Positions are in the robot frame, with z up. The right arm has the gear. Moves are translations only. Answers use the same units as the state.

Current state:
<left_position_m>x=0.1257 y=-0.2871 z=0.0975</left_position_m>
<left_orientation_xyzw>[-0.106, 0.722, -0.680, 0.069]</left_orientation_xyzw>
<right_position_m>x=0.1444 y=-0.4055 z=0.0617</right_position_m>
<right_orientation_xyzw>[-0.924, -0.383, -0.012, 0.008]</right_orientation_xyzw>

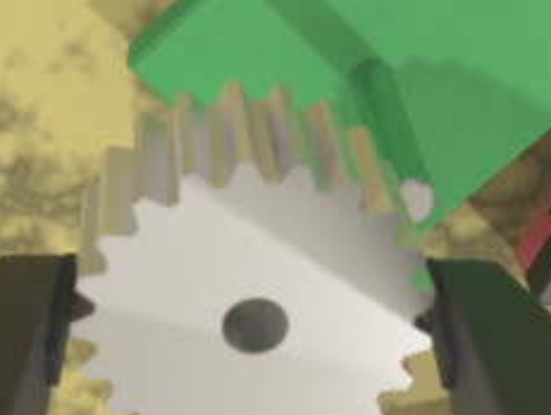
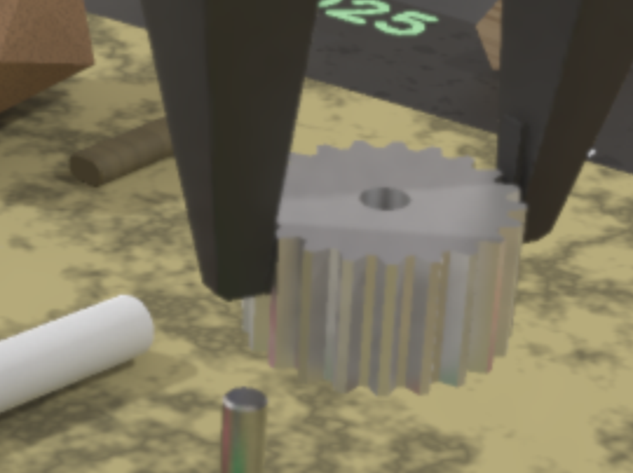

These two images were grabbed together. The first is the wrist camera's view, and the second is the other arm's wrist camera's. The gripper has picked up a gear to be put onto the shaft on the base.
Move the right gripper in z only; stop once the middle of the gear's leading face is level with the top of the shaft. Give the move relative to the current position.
x=0.0000 y=0.0000 z=-0.0059
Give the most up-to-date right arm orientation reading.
[-0.924, -0.383, -0.012, 0.008]
